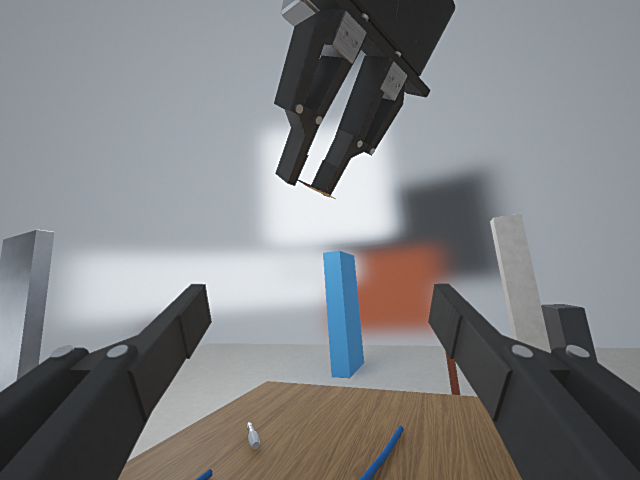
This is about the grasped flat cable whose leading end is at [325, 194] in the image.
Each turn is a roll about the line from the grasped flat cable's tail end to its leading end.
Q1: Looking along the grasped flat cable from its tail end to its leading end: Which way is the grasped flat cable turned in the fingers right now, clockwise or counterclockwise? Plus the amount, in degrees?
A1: 4 deg counterclockwise
